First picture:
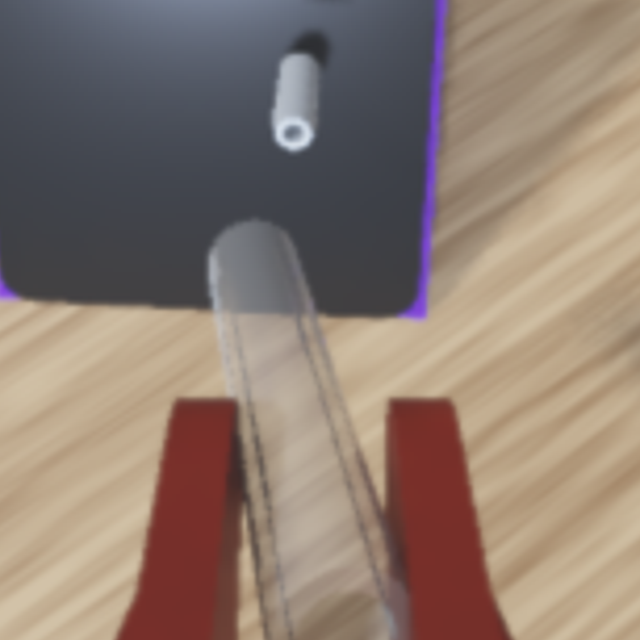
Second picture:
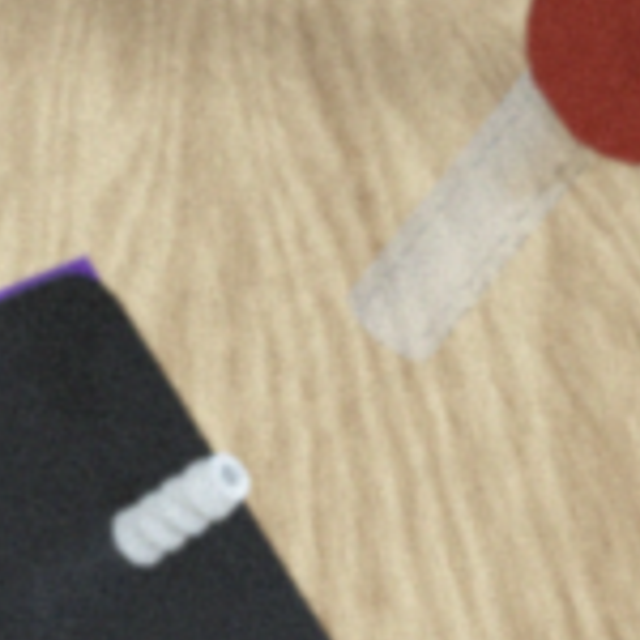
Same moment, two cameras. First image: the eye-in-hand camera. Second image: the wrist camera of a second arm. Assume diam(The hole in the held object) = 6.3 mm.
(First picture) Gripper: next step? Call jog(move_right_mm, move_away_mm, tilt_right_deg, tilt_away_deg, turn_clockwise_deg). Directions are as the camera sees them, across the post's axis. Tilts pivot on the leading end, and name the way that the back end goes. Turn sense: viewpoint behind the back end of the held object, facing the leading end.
jog(3.0, 2.9, -10, 18, 0)
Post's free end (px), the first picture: (293, 133)
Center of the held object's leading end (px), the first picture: (252, 262)
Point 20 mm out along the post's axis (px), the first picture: (282, 242)
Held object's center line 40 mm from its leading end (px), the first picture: (317, 531)
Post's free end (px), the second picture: (230, 475)
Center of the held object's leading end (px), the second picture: (386, 329)
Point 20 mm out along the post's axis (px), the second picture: (369, 383)
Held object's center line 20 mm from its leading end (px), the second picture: (520, 164)
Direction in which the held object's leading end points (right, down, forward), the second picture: [-0.54, 0.75, 0.38]
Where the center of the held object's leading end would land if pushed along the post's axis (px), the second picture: (198, 456)
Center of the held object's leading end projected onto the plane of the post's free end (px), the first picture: (273, 112)
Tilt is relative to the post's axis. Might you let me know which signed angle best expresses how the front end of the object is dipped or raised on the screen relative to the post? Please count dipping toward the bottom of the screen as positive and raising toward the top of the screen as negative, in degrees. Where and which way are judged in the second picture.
+16°
